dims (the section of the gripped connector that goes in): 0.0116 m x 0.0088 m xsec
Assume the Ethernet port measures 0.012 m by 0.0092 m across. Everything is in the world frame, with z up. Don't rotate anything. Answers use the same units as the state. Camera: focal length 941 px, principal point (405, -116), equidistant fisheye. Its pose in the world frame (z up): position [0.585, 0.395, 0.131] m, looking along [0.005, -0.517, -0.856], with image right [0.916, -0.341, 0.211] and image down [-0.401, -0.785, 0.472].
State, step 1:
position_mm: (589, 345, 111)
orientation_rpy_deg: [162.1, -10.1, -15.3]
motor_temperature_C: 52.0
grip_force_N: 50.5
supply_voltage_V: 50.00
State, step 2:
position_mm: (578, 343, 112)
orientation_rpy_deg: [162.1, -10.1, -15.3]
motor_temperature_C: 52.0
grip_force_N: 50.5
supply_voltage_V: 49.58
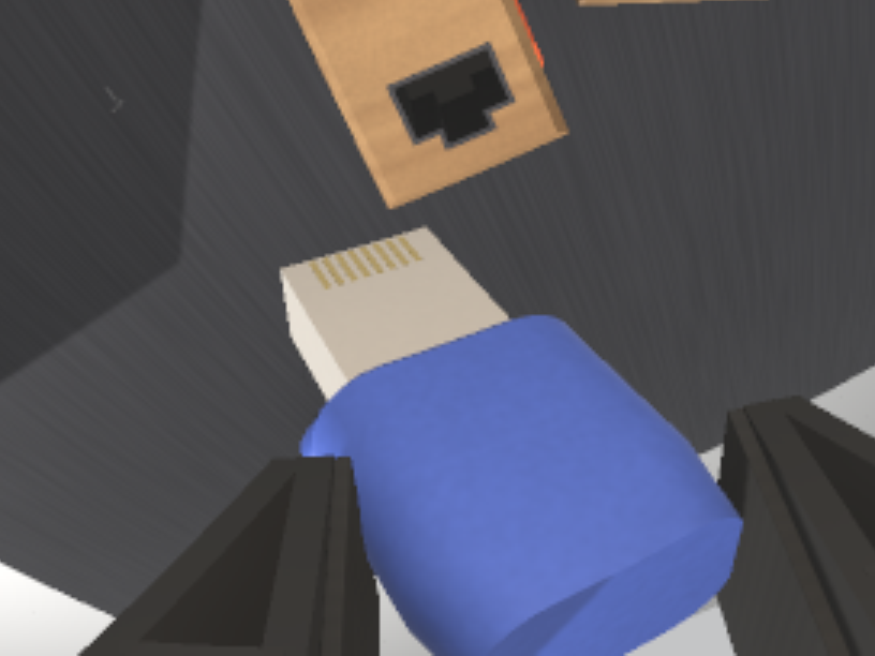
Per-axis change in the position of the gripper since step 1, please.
(-11, -2, 1)
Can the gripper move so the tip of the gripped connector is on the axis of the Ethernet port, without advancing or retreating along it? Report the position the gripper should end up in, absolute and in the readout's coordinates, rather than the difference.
(589, 340, 113)
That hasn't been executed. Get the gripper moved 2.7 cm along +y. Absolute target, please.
(578, 370, 112)
